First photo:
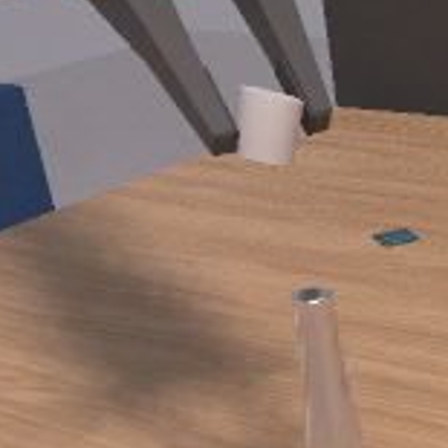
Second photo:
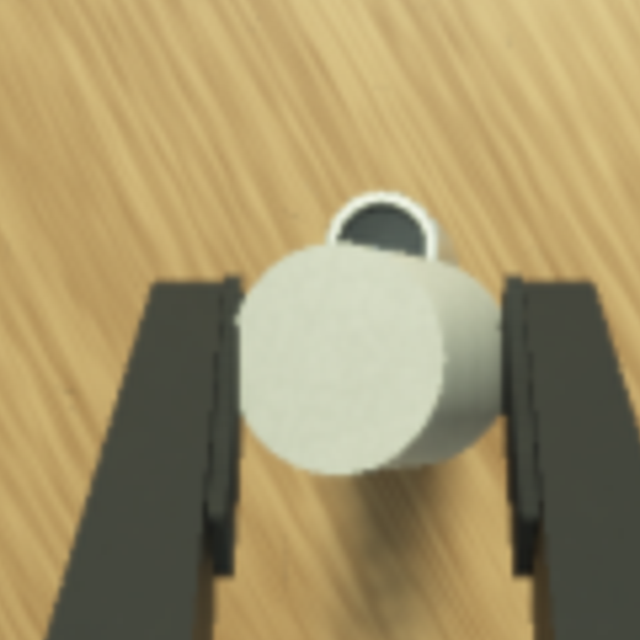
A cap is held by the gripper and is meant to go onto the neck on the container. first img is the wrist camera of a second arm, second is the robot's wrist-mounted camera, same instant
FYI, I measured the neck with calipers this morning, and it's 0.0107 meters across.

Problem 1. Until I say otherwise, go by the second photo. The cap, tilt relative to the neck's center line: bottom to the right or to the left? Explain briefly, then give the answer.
Bottom at [416, 362]
10 mm back along its center line: [366, 360]
If it were straight, that would be at [415, 362]
The difference has a component of 49.2 px to the left
At about 14.52 px/mm, that's 49.2 / 14.52 = 3.4 mm
Its rear end leans asin(3.4 / 10) = 20° that way, so its bottom points to the right
So: Right
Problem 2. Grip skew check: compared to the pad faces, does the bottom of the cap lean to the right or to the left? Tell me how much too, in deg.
Right, 22°
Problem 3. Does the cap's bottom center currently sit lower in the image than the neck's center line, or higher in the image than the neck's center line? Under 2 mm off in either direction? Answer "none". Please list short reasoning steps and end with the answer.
Bottom at [416, 362], neck at [381, 247]
Gap along the axis ≈ 32.9 mm
Pushed straight on, it lands at [418, 362]
Its miss has a component of 115.1 px toward the bottom of the picture
Scale that way ≈ 10.63 px/mm
Offset = 115.1 / 10.63 = 10.8 mm
So: Lower
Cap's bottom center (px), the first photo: [261, 159]
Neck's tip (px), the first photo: [311, 293]
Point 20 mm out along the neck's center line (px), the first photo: [299, 217]
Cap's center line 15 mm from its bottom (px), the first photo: [271, 96]
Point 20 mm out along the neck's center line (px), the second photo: [374, 230]
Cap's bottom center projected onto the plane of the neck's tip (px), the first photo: [283, 285]
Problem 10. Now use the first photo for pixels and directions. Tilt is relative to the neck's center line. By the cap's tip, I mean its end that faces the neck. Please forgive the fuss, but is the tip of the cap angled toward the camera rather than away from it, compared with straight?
Yes
